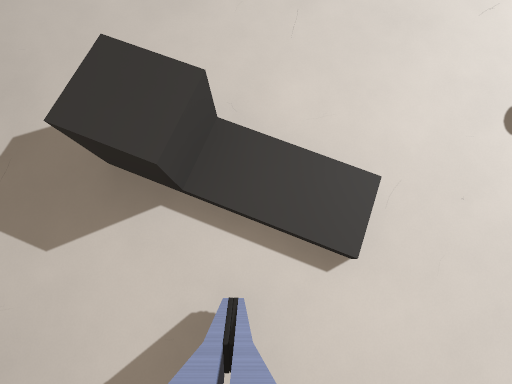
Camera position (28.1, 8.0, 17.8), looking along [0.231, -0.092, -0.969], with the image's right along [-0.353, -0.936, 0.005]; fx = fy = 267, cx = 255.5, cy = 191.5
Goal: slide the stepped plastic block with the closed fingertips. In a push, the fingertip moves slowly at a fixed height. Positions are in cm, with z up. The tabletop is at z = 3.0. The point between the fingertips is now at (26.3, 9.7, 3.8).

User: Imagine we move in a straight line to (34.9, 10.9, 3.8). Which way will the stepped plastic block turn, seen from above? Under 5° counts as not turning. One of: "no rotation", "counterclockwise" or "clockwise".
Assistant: clockwise
